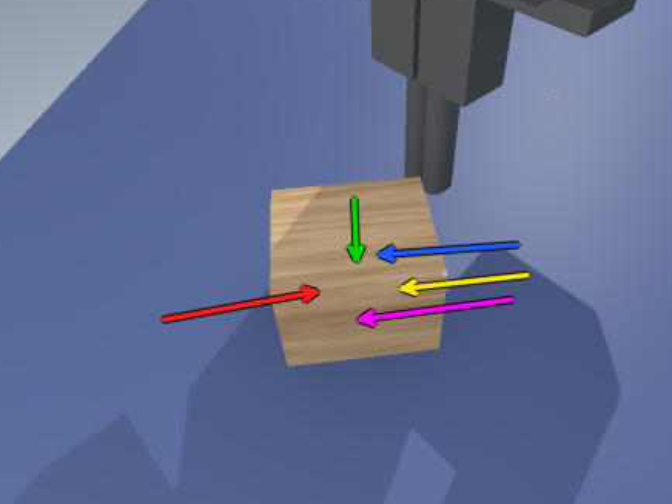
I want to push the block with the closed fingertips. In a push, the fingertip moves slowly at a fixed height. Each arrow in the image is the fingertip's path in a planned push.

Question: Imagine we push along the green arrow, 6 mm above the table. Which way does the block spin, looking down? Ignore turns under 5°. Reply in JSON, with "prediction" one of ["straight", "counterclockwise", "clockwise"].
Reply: {"prediction": "straight"}
